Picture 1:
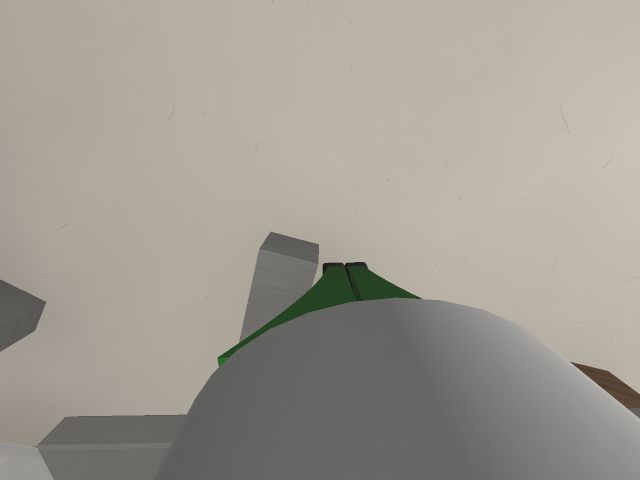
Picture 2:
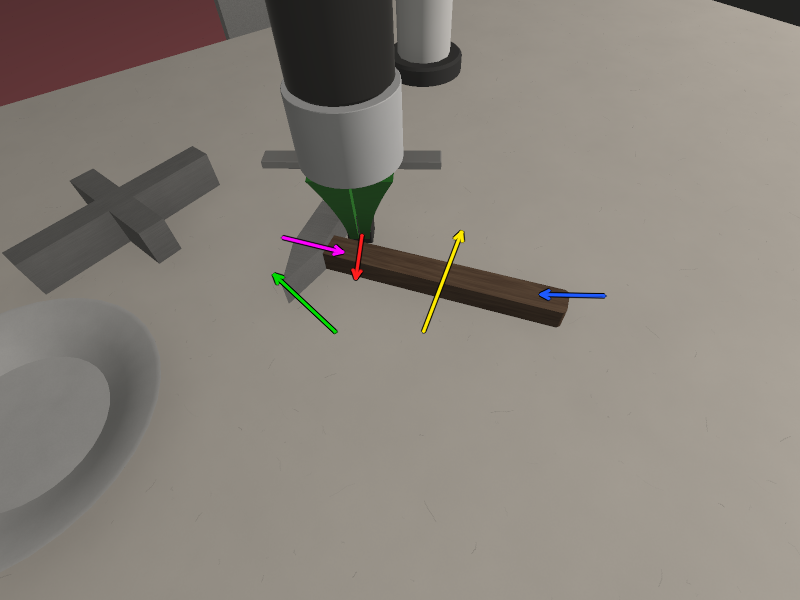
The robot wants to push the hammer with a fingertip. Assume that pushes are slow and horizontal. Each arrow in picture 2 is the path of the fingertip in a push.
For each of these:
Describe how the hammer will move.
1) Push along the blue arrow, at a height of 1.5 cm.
It slides along with almost no turn.
